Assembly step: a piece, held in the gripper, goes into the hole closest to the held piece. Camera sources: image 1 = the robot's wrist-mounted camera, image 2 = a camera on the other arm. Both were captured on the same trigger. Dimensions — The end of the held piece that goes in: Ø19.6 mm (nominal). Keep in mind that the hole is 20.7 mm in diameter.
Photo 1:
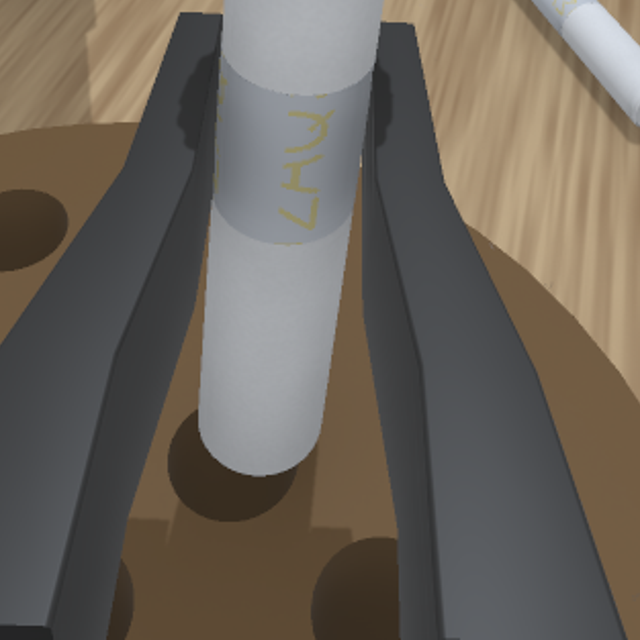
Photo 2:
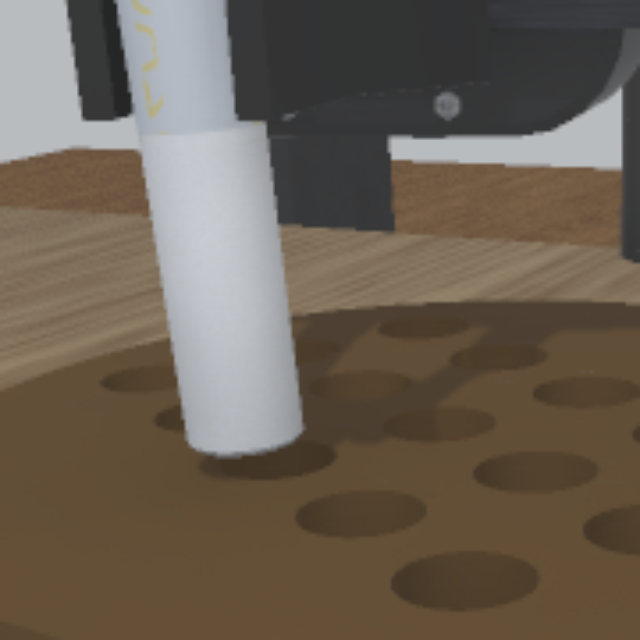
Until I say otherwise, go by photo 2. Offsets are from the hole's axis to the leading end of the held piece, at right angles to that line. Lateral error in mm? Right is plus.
-5 mm
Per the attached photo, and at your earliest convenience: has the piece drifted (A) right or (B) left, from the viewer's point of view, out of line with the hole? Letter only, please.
B
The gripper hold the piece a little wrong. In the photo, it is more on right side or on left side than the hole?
Left side
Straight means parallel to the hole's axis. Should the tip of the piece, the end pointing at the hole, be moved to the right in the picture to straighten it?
No
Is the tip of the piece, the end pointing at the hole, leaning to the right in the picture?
Yes
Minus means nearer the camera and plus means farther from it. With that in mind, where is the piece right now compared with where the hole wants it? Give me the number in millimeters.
-1 mm
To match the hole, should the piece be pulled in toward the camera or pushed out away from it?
Pushed out
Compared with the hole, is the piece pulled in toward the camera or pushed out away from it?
Pulled in
